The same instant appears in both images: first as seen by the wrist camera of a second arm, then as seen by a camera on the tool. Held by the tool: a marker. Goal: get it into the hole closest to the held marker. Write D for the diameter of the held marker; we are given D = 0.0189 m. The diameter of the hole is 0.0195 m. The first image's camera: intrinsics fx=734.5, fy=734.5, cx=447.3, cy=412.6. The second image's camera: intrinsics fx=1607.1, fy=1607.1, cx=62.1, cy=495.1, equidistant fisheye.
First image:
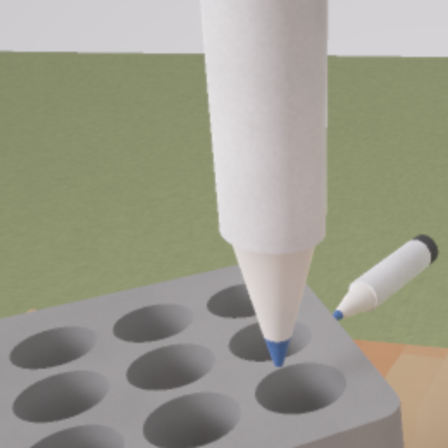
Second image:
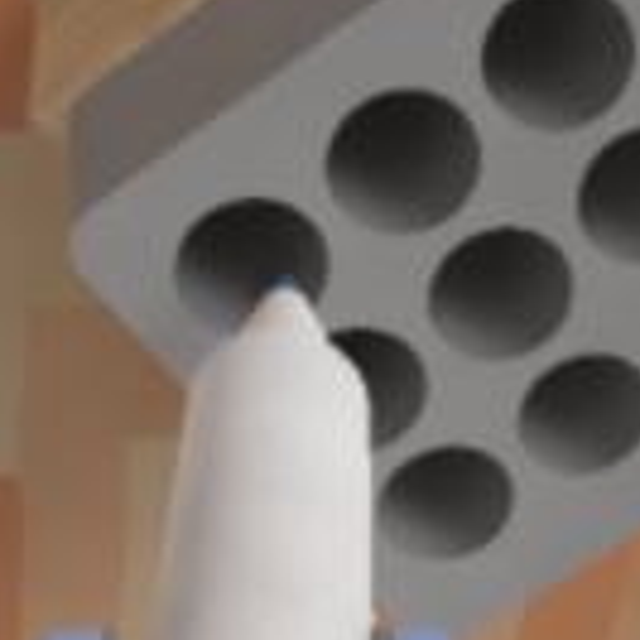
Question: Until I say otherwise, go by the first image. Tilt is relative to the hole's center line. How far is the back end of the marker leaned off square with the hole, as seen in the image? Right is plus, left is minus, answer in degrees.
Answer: 7°
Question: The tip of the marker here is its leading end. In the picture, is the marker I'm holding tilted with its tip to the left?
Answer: Yes
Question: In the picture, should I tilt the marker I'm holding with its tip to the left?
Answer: No
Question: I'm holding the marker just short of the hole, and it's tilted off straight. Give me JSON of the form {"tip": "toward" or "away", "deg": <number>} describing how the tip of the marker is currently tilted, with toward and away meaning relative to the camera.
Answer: {"tip": "away", "deg": 4}
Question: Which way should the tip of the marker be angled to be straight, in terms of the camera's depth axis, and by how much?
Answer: Toward the camera, 4°
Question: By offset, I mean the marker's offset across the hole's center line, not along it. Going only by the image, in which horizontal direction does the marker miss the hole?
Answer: Leftward
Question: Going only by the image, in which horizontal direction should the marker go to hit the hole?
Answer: Rightward
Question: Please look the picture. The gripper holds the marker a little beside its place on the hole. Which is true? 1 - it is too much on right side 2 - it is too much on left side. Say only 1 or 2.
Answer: 2
